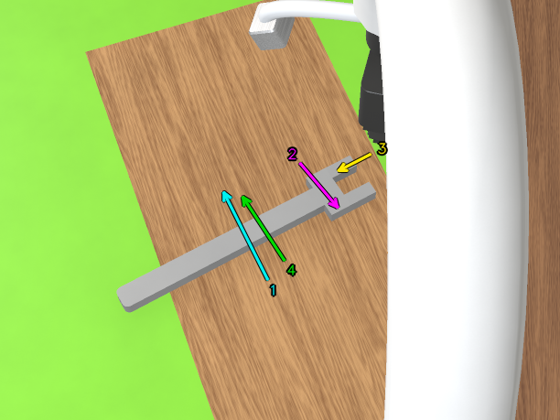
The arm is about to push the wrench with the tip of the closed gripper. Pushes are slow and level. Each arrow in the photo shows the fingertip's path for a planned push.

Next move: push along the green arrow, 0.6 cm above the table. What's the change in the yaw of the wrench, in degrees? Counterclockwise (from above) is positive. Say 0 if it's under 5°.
24
